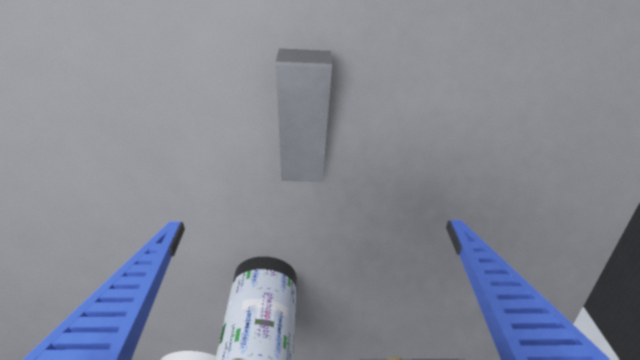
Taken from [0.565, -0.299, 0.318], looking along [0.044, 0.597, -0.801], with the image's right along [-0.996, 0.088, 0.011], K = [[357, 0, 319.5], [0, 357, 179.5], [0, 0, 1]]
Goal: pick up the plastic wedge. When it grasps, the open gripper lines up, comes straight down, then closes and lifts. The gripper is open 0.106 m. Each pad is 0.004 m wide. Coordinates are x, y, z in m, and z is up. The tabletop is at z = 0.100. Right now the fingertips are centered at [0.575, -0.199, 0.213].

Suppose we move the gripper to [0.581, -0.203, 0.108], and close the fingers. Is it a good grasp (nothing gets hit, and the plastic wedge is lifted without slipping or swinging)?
Yes.

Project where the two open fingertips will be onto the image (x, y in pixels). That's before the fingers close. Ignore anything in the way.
[220, 104] and [387, 104]

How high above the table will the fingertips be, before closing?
0.008 m
